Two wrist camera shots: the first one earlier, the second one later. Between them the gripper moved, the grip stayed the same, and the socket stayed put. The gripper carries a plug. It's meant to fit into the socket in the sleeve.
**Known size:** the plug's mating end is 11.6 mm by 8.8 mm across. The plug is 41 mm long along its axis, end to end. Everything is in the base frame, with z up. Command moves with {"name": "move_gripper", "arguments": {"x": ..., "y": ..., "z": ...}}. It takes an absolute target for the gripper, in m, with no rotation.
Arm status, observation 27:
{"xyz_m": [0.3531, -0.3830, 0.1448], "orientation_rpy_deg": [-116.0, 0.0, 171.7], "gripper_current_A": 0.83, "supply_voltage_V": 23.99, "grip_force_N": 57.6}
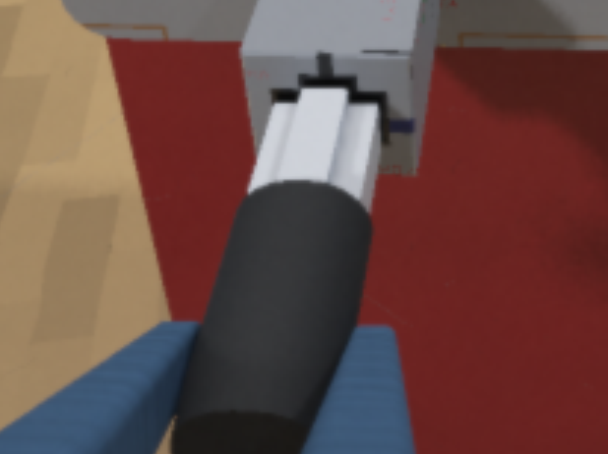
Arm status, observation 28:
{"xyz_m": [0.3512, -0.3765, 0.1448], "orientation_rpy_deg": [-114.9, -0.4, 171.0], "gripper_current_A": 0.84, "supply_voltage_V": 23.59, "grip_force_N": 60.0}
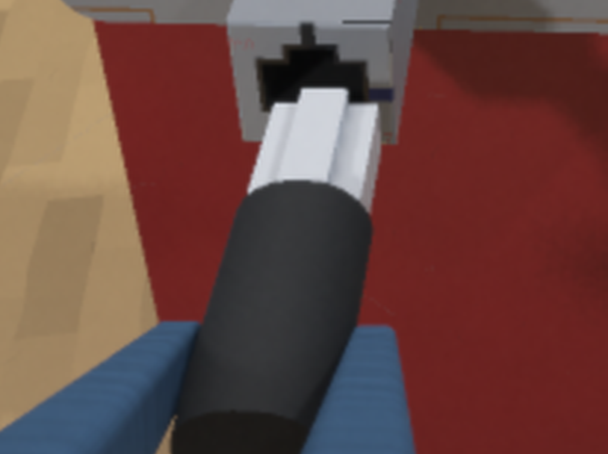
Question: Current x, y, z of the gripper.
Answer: [0.3512, -0.3765, 0.1448]
